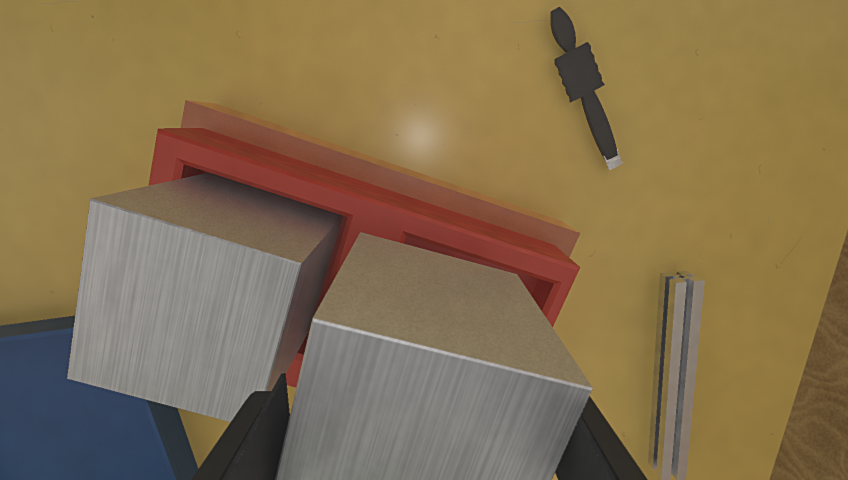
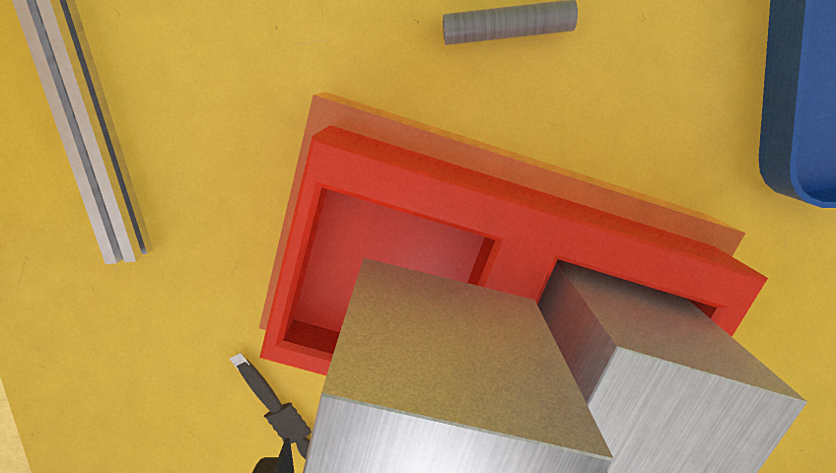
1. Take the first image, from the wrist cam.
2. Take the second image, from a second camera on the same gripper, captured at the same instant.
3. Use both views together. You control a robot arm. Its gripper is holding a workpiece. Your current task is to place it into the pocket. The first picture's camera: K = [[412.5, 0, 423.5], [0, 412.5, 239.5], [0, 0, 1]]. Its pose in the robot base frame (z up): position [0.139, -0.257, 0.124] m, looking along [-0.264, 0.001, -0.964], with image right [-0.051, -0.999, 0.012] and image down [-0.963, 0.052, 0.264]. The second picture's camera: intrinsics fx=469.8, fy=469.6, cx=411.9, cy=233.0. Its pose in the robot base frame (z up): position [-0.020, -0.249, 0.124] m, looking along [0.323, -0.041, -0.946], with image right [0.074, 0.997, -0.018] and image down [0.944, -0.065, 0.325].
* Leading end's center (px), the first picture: (417, 324)
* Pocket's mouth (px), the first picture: (455, 330)
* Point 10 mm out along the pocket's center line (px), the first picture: (457, 342)
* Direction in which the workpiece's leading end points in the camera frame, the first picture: [-0.01, -0.26, 0.96]
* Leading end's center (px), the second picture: (426, 352)
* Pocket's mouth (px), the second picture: (384, 294)
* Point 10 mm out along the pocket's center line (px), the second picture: (381, 307)
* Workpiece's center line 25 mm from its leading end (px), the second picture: (427, 400)
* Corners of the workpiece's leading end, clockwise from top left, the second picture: (363, 257), (534, 299), (482, 435), (328, 400)
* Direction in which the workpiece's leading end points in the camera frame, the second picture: [0.02, -0.32, 0.95]
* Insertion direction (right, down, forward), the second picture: [0.02, -0.32, 0.95]
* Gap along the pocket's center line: 18.8 mm
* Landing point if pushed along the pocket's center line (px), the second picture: (426, 324)
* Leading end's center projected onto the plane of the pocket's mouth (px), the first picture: (418, 303)
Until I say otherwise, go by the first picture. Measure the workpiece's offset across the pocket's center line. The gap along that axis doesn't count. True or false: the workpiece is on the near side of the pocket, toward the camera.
True
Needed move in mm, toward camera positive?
-13.9 mm
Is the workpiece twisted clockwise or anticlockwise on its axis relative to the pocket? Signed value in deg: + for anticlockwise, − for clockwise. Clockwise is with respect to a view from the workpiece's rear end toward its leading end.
3
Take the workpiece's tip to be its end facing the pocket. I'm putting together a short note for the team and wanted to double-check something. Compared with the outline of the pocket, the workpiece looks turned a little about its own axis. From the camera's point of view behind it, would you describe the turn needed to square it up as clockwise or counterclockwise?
Clockwise
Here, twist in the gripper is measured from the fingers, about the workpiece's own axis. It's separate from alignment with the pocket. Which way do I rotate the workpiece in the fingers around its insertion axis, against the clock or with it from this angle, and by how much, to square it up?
Against the clock, 16°
